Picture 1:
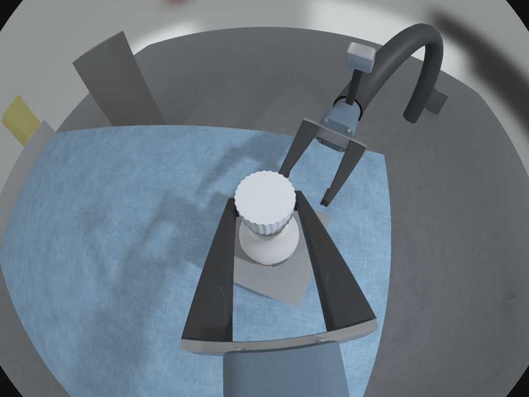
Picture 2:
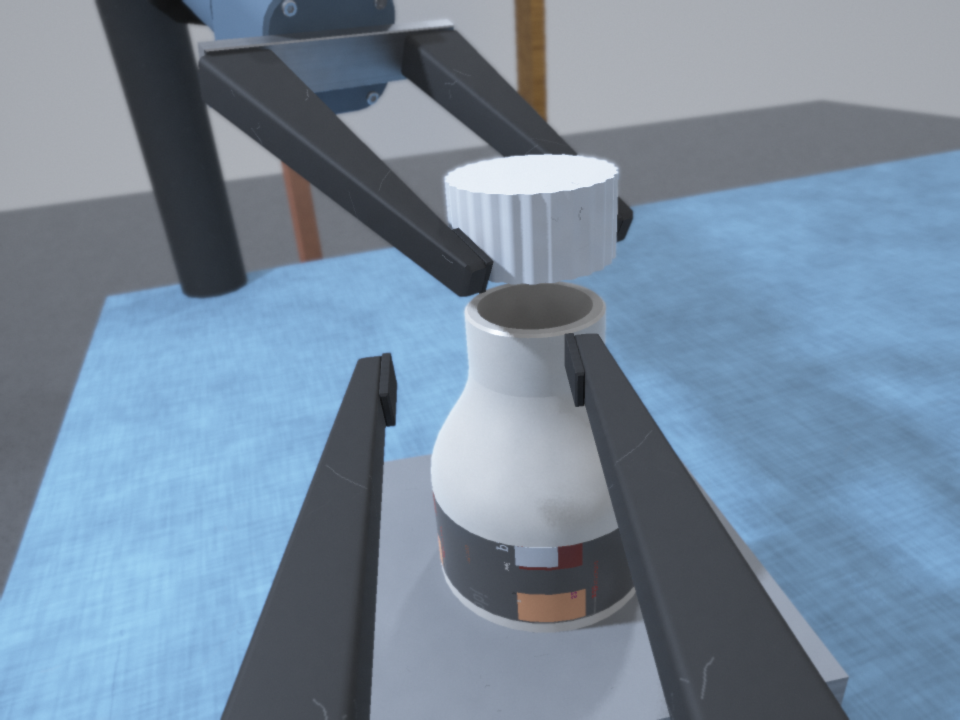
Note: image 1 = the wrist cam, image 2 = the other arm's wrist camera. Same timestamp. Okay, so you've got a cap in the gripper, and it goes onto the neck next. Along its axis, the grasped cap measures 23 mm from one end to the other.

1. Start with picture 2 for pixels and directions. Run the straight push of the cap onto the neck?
Yes. It's lined up and straight, so push it straight on.

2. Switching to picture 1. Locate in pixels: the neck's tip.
[267, 215]

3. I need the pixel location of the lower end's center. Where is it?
[266, 208]

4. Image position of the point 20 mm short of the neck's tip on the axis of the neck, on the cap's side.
[266, 206]

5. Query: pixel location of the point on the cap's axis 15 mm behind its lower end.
[265, 200]

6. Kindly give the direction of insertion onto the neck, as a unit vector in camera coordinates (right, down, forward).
[0.05, 0.46, 0.88]

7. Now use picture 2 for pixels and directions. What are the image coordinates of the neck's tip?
[534, 304]

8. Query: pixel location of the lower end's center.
[532, 254]

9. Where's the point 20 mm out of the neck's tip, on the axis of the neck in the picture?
[532, 238]

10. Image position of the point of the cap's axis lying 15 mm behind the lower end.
[531, 201]

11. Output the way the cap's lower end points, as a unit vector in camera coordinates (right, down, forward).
[0.07, 0.88, 0.46]

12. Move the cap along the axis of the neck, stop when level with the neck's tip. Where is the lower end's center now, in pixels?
[534, 304]

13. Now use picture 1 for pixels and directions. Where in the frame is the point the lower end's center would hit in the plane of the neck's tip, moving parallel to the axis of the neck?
[267, 215]
